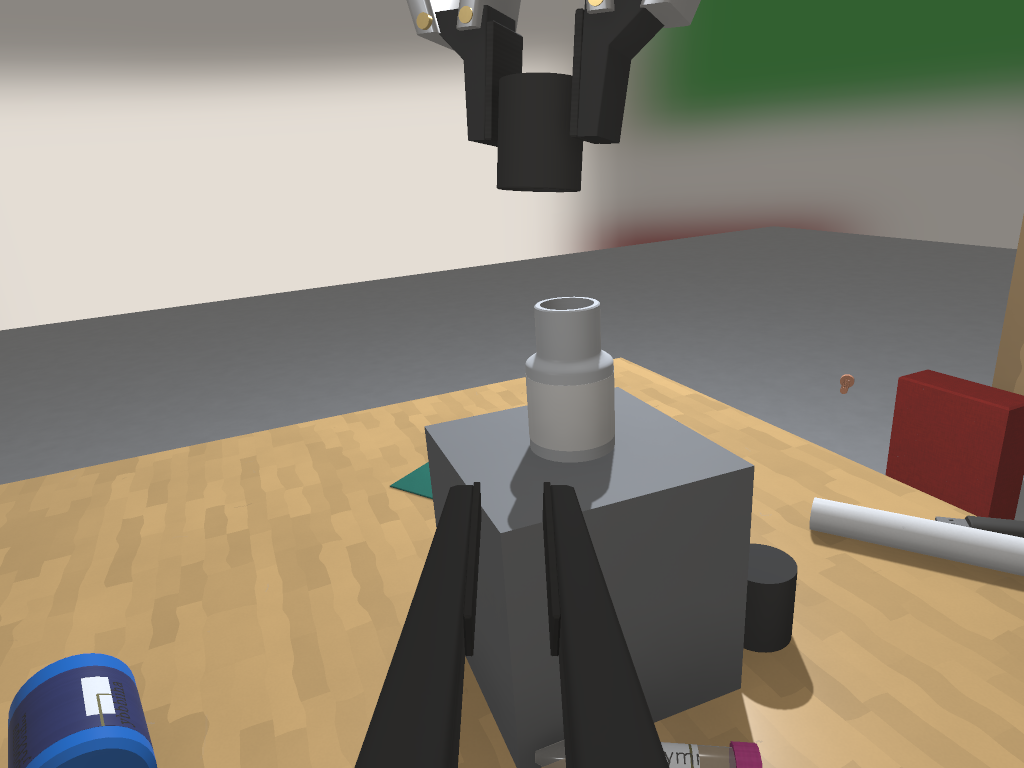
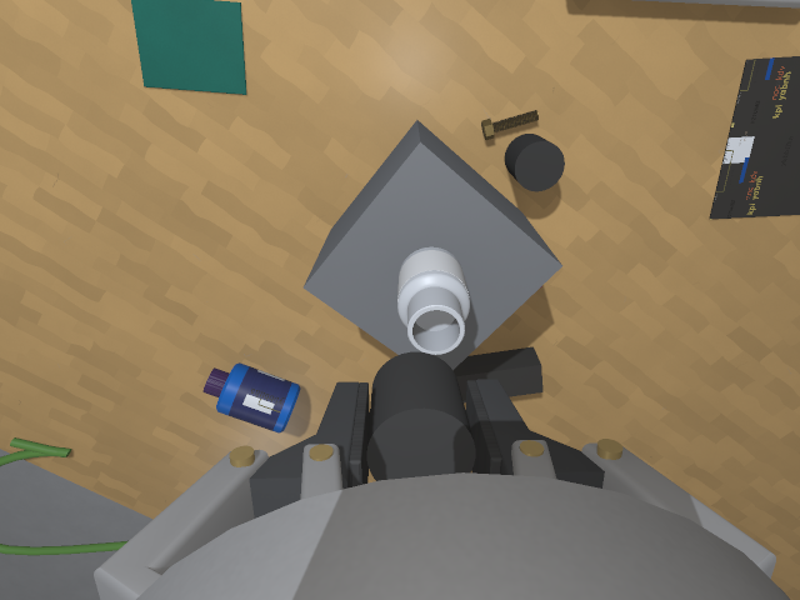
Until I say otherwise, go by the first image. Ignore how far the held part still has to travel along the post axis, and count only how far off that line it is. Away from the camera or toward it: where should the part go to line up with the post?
Toward it
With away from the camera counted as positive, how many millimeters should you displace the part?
-3.2 mm
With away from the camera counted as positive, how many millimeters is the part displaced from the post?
3.2 mm
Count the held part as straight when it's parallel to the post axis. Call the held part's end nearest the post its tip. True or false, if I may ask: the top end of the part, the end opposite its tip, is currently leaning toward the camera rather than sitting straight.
False
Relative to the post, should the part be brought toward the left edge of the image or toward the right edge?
It should be brought toward the right edge.
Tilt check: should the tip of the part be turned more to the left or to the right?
right
